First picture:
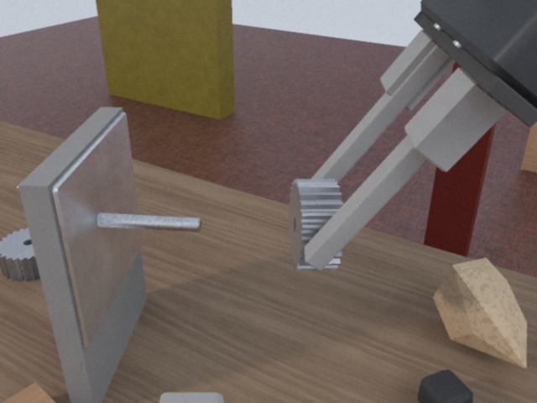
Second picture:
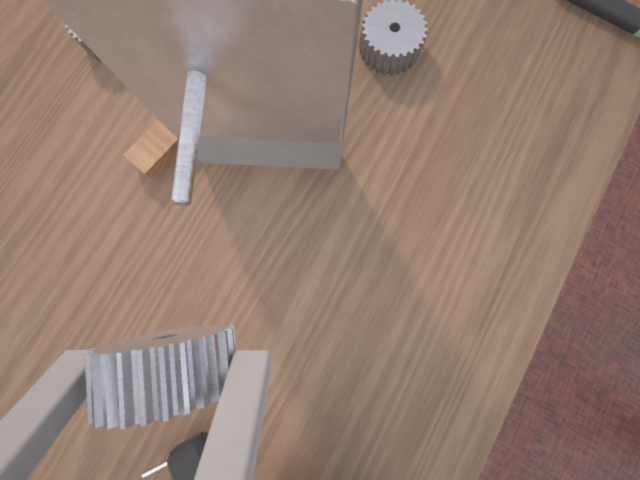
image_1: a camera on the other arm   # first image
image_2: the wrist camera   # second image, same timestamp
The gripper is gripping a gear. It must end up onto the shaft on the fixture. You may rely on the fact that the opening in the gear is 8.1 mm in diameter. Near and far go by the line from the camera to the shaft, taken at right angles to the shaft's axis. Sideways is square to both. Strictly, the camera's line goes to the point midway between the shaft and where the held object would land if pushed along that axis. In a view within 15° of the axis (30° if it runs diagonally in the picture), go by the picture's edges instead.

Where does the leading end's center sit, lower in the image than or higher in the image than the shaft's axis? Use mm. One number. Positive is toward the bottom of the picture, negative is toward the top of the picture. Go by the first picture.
-2.6
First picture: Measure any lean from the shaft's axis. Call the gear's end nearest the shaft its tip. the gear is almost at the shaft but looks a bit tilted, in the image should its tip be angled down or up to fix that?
its tip should be angled up.
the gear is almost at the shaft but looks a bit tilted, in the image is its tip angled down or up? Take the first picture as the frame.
its tip is angled down.
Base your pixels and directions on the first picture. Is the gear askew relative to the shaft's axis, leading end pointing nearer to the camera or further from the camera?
Nearer
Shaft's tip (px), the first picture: (200, 225)
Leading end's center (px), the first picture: (294, 224)
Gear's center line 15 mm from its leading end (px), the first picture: (323, 224)
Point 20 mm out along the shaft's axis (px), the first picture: (238, 226)
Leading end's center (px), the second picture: (165, 336)
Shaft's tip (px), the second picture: (180, 204)
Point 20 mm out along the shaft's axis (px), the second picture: (174, 255)
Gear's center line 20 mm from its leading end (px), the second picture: (169, 395)
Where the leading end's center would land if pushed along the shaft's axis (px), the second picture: (182, 202)
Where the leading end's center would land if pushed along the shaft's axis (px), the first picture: (200, 220)
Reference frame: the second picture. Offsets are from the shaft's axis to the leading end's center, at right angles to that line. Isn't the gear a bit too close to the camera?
Yes
